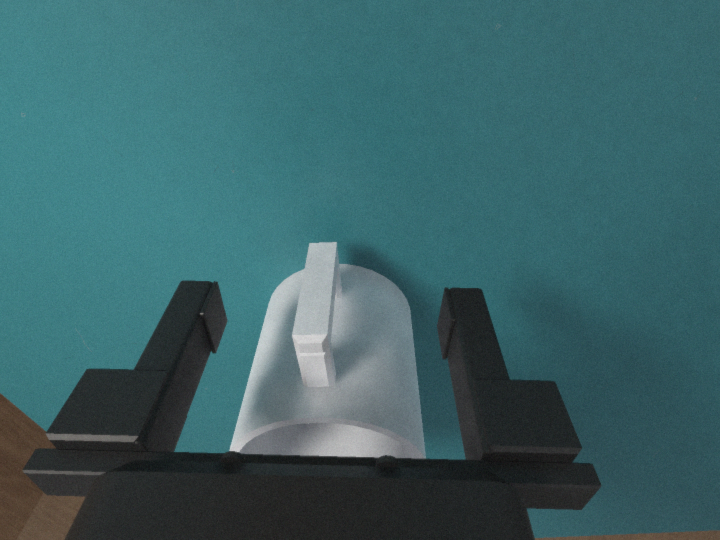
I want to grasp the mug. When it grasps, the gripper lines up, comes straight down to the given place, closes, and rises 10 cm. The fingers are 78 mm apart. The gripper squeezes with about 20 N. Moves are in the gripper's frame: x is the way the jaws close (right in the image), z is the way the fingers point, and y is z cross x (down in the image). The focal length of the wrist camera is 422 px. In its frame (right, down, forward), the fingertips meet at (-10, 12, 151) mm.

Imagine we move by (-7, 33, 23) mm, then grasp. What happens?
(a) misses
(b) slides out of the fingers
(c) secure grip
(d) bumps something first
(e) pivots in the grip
c
